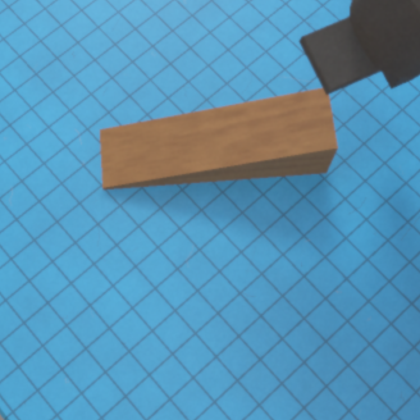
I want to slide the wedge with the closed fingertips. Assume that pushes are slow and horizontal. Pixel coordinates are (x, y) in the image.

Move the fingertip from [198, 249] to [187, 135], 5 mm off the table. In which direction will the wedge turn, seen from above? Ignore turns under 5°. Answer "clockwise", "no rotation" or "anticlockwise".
clockwise
